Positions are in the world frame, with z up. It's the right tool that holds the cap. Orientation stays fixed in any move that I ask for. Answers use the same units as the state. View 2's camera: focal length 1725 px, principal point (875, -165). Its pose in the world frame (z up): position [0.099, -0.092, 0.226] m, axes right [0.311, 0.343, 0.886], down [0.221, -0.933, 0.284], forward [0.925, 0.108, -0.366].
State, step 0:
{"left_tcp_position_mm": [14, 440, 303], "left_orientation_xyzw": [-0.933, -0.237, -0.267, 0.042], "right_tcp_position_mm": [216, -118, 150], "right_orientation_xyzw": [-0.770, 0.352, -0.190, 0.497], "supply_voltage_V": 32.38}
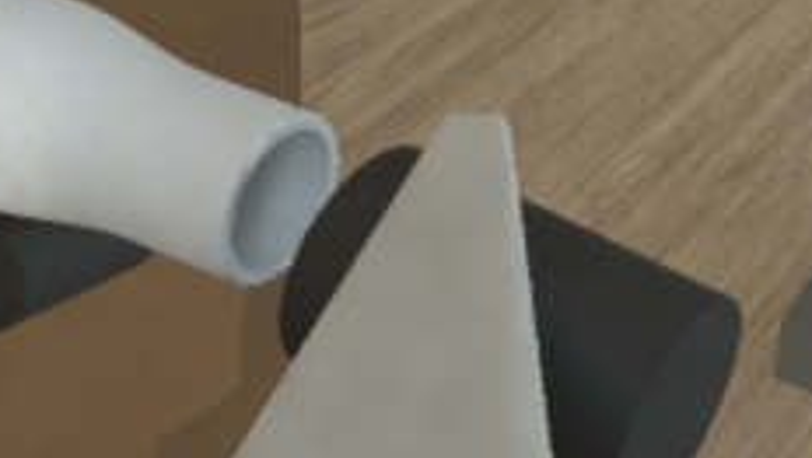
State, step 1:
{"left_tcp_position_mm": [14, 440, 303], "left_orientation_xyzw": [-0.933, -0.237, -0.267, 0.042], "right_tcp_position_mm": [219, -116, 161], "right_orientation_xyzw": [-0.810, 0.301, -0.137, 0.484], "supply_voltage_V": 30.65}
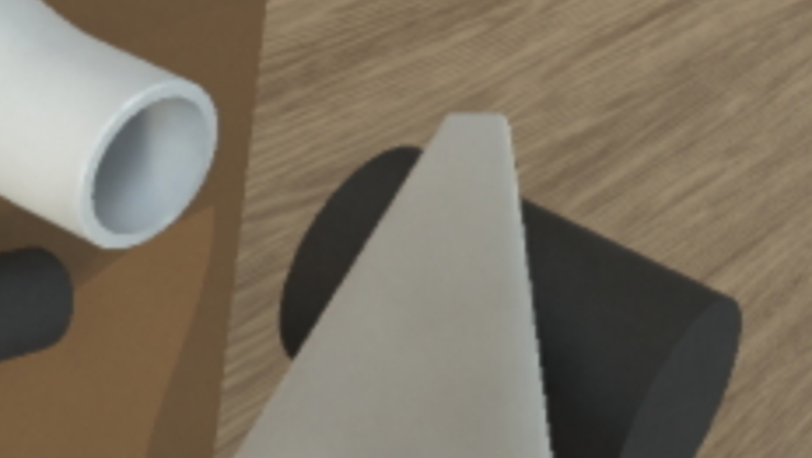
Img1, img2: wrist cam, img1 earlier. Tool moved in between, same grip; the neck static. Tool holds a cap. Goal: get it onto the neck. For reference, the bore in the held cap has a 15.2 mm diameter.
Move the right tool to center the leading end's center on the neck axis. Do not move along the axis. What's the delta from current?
[0, -1, 0]
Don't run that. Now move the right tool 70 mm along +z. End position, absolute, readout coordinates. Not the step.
[219, -116, 231]
